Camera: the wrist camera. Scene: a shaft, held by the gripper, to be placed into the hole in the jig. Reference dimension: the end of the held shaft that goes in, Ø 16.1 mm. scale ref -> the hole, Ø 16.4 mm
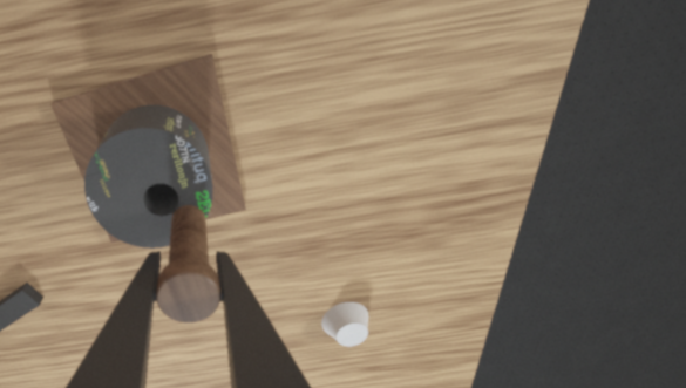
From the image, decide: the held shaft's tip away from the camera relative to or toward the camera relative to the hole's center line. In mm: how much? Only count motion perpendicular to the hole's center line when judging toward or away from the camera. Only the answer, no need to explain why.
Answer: 9 mm away

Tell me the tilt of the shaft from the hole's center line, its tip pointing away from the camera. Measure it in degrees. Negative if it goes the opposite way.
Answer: 0

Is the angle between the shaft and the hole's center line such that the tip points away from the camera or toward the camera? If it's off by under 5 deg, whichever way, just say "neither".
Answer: neither

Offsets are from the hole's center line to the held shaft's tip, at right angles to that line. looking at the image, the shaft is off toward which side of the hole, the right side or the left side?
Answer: the right side

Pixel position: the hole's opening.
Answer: [161, 200]

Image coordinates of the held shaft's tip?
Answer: [188, 220]

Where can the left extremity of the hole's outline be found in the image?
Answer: [143, 198]

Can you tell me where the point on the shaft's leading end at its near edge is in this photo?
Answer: [190, 205]

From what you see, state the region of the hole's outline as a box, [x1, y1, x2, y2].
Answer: [143, 183, 178, 215]

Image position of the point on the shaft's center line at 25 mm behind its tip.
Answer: [188, 248]

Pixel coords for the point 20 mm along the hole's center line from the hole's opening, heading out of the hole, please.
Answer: [158, 219]

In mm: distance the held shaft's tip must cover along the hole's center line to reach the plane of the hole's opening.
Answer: 2 mm

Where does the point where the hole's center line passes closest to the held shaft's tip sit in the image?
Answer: [160, 201]

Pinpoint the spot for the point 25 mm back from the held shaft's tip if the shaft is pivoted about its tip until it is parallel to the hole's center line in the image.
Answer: [188, 248]

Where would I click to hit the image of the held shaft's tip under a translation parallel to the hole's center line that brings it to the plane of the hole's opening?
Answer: [188, 218]
